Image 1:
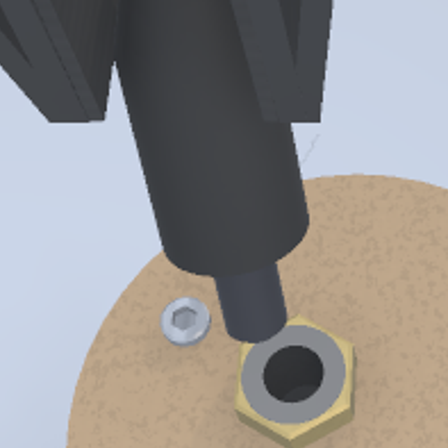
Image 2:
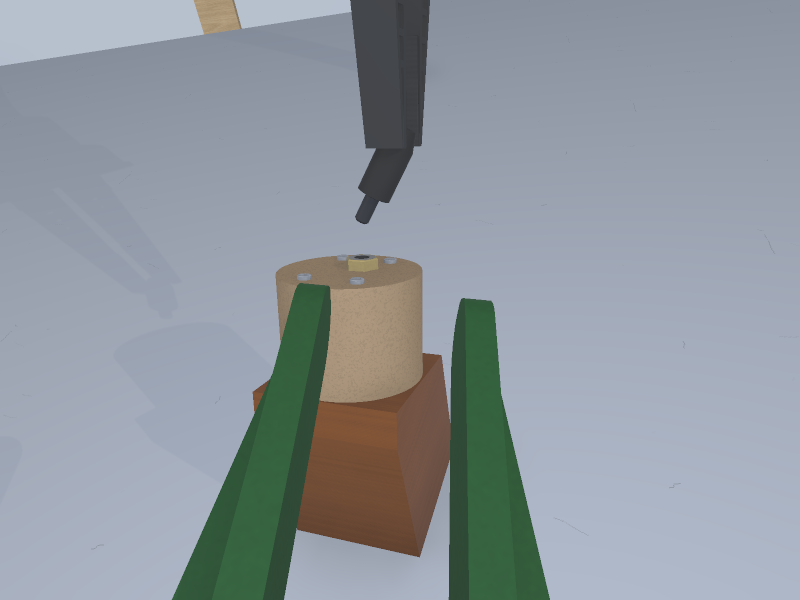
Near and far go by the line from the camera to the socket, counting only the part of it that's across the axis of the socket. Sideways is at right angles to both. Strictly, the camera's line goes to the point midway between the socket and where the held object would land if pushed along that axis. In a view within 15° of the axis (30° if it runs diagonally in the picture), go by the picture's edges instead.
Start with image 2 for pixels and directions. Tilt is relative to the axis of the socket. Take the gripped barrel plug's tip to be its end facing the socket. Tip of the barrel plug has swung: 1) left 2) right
1

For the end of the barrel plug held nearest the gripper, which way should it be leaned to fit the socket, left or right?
left

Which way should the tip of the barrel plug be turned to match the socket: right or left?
Right

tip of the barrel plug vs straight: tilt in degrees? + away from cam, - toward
+7°

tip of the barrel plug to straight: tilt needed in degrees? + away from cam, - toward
-7°

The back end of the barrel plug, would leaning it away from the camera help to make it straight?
Yes

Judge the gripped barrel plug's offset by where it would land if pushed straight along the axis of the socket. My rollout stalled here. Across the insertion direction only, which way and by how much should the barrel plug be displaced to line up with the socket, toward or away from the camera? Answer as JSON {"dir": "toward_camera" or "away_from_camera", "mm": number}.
{"dir": "toward_camera", "mm": 2}

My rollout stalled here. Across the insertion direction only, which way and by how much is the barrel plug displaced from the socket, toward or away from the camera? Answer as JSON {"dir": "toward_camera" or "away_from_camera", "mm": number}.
{"dir": "away_from_camera", "mm": 2}
